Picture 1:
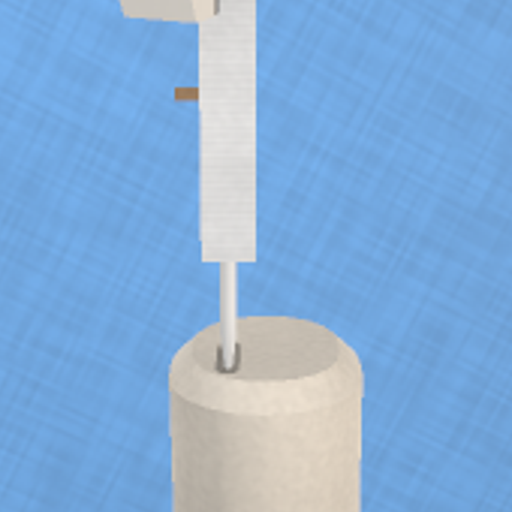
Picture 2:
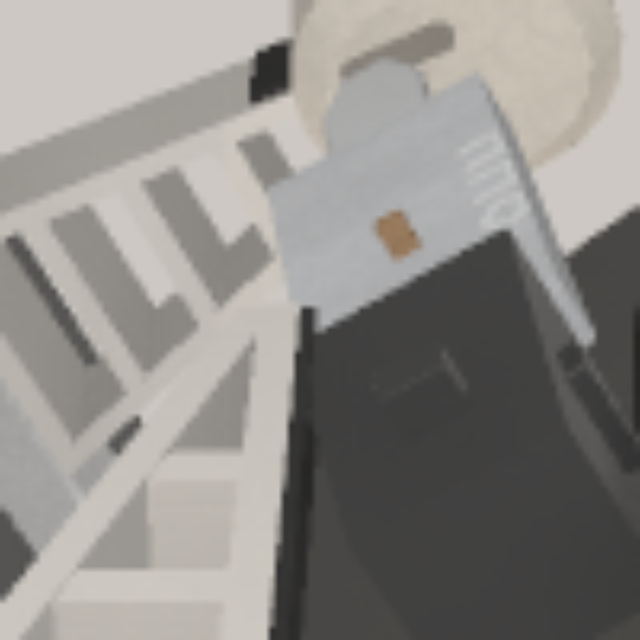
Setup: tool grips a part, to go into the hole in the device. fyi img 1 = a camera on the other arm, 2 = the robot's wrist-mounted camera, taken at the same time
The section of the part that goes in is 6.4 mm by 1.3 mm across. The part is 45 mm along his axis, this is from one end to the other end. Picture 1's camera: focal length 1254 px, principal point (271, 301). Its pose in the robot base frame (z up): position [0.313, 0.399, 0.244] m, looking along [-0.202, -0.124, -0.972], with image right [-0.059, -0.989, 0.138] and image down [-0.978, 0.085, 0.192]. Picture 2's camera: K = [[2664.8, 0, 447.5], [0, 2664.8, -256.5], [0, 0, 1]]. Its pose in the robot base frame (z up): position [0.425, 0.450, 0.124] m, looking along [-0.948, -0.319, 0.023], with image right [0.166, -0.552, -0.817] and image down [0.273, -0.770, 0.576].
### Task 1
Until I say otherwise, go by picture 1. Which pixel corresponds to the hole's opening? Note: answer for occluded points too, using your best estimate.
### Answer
(228, 357)
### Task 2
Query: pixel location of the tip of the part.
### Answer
(228, 362)
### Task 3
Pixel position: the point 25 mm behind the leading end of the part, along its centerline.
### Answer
(226, 58)
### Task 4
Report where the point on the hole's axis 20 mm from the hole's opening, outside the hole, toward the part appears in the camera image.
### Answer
(224, 125)
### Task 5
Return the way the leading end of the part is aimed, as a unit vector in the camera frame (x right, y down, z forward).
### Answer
[0.00, 0.97, 0.23]
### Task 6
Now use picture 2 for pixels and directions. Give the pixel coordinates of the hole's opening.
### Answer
(397, 56)
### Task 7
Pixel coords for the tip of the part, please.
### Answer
(365, 74)
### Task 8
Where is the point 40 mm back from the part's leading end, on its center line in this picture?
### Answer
(492, 500)
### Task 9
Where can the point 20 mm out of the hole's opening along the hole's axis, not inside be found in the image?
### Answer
(415, 254)
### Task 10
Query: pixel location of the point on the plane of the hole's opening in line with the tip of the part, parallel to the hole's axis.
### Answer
(364, 71)
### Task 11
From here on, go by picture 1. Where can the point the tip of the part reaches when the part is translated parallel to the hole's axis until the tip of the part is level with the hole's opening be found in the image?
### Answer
(228, 366)
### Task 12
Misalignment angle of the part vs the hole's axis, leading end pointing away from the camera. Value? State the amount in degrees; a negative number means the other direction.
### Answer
-6.5
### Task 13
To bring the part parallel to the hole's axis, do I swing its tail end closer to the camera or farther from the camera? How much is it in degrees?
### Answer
closer, 6.5°
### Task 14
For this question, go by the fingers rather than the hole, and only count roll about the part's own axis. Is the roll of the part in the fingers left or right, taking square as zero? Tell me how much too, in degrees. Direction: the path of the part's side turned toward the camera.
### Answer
right, 27.7°
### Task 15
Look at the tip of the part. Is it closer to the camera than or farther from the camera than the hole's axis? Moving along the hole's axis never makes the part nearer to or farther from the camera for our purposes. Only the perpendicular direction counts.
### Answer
closer
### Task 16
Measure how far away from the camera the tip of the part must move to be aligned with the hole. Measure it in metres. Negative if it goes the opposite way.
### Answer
0.0021
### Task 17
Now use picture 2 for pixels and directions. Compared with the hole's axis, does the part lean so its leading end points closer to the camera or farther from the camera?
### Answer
farther
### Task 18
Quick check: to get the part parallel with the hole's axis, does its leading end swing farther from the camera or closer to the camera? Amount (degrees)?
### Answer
closer, 2.2°
